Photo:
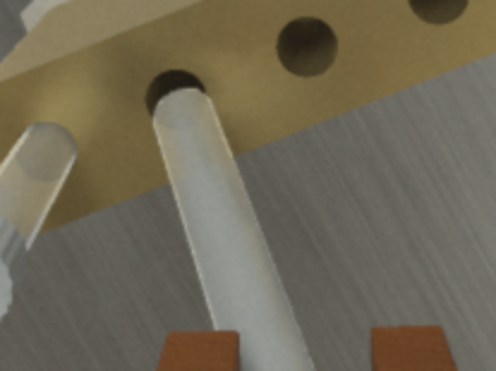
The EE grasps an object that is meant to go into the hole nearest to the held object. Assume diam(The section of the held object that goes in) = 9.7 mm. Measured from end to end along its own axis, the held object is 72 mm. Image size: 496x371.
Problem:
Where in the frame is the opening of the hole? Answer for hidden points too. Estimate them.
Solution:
(176, 99)
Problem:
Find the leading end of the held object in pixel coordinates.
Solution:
(181, 110)
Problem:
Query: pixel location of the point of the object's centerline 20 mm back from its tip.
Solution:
(214, 205)
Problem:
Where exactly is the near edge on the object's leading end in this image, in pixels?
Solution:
(191, 88)
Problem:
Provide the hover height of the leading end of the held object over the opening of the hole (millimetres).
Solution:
5 mm
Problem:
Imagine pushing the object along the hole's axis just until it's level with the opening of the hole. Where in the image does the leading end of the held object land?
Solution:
(185, 99)
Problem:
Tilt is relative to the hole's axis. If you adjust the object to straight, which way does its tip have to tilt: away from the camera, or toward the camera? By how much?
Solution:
Away from the camera, 16 degrees
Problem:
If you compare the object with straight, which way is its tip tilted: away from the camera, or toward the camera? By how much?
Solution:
Toward the camera, 16 degrees
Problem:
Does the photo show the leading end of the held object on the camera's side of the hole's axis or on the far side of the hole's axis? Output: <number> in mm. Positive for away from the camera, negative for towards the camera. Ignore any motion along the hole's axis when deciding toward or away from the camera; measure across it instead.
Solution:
0
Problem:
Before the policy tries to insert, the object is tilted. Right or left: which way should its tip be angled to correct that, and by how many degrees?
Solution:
Right, 25 degrees
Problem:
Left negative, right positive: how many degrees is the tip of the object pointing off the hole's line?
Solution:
-25°
